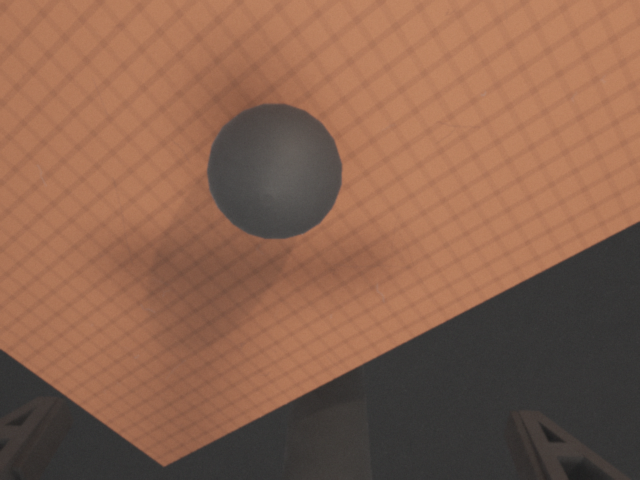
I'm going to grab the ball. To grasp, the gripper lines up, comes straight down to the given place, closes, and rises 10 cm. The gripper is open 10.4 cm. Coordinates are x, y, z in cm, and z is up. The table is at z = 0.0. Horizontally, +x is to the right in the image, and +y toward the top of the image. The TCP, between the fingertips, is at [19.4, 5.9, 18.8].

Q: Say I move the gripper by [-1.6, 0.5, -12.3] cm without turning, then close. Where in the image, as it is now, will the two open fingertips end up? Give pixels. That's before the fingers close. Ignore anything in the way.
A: [167, 190] and [387, 194]

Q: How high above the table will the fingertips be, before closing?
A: 6.4 cm

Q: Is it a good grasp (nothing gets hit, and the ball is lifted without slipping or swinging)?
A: No

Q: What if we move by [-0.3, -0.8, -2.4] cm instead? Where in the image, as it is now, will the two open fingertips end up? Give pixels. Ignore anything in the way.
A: [109, 360] and [463, 370]

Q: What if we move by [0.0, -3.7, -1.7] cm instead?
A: [129, 448] and [464, 458]

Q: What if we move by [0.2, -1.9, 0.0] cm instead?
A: [98, 461] and [501, 474]
